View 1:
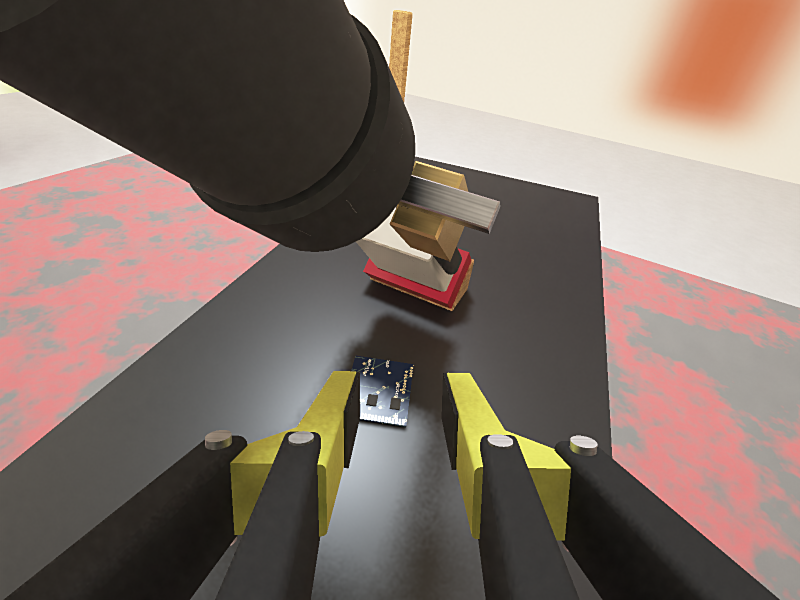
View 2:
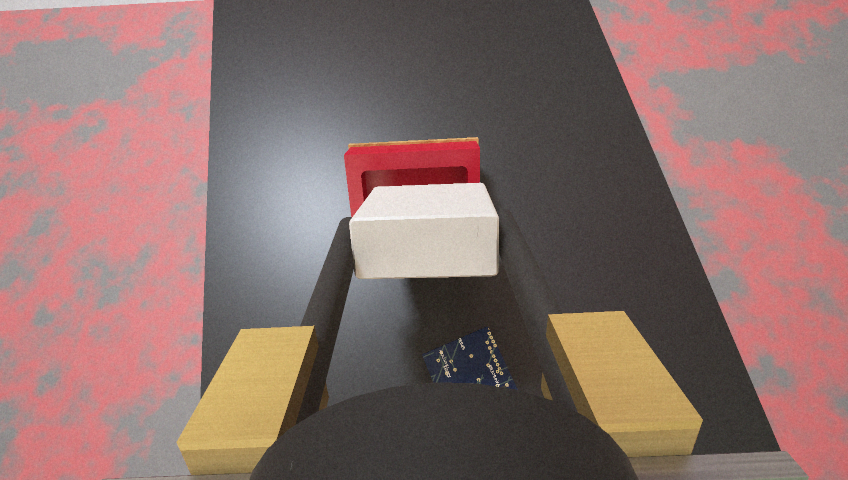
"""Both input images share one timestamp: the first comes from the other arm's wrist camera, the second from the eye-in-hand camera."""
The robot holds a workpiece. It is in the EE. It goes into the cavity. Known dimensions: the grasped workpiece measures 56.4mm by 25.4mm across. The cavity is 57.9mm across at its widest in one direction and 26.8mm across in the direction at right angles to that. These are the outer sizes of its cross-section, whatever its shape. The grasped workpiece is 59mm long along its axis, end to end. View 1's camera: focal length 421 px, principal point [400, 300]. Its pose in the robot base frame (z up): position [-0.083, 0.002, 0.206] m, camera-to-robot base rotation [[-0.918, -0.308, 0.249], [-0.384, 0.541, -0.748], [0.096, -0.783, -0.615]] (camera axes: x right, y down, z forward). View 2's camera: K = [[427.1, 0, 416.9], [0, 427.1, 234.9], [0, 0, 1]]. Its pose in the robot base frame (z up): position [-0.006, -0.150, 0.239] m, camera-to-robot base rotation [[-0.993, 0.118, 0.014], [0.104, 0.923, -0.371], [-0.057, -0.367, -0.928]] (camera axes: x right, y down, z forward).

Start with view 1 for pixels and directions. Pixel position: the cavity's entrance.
[414, 264]

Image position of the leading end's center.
[416, 264]

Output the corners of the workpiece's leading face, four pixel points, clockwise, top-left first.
[390, 238], [458, 261], [444, 291], [377, 266]

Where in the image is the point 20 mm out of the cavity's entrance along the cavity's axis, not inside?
[408, 256]

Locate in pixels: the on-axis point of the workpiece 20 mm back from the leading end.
[410, 253]

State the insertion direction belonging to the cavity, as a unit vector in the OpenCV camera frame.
[0.25, 0.20, 0.95]

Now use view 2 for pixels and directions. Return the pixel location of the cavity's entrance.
[415, 192]

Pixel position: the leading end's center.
[429, 208]

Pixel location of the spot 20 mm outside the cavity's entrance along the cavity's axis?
[414, 203]

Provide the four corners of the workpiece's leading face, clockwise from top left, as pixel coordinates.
[374, 188], [483, 184], [483, 229], [378, 232]

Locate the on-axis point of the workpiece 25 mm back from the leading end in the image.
[427, 222]

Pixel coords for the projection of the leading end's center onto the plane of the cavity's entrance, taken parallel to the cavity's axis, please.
[429, 197]

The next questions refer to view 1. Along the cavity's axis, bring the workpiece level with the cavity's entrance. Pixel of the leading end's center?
[422, 271]

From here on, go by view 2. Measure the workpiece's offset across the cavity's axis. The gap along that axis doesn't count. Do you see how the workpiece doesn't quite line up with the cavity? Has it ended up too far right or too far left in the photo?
It's ended up too far right.

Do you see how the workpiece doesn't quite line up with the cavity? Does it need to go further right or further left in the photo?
It needs to go further left.

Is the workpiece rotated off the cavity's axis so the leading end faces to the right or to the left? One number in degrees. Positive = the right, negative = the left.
2

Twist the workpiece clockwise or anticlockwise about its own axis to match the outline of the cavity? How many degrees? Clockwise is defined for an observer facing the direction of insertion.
0°

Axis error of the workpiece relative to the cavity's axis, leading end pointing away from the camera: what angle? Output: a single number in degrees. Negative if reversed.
4

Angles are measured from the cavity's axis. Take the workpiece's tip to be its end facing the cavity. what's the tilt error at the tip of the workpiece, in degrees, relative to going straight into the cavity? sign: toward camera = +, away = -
-4°

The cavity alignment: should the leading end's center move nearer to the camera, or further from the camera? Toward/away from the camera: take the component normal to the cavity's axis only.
nearer

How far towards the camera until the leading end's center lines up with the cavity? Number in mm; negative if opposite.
2.5
